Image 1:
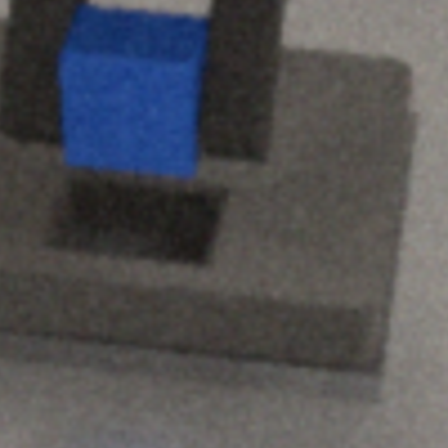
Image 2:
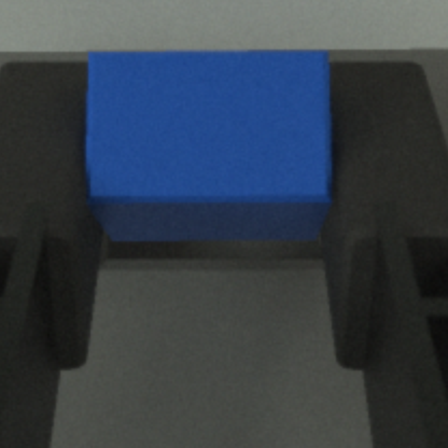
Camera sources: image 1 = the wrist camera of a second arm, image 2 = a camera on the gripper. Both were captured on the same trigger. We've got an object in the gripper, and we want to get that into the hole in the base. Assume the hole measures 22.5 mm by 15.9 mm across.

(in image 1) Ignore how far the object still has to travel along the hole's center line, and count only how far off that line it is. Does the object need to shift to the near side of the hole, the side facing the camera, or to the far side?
near
